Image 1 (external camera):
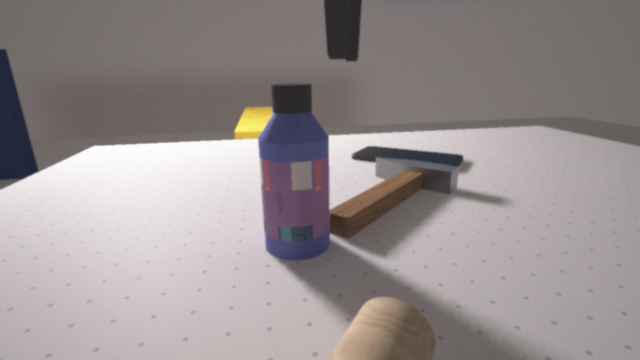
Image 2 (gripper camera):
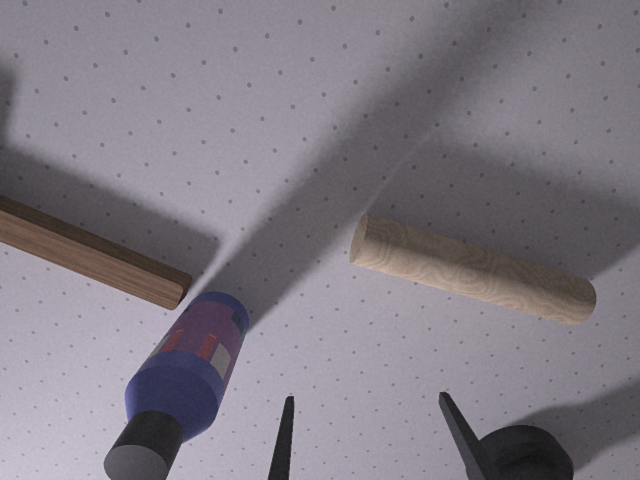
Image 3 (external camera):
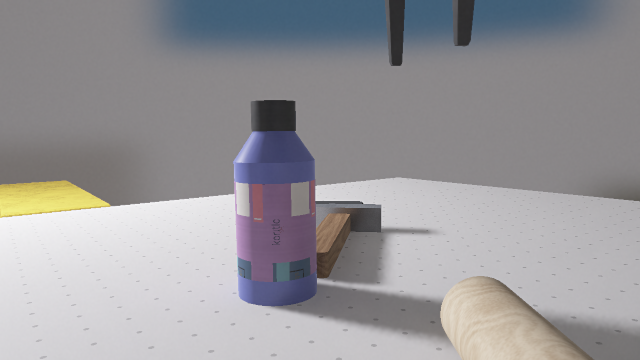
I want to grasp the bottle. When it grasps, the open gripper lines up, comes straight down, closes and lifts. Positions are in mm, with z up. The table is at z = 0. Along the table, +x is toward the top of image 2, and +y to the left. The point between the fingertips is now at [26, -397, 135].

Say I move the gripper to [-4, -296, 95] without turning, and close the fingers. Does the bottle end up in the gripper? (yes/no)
no

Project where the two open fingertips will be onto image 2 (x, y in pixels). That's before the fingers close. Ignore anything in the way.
[100, 388] and [203, 385]

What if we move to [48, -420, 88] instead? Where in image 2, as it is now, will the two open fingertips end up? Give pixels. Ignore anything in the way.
[348, 288] and [457, 284]

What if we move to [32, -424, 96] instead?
[356, 325] and [466, 322]

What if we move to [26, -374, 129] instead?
[234, 388] and [371, 384]

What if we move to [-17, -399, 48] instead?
[307, 350] and [386, 348]

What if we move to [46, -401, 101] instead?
[308, 306] and [425, 303]

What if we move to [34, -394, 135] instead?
[285, 383] and [433, 379]
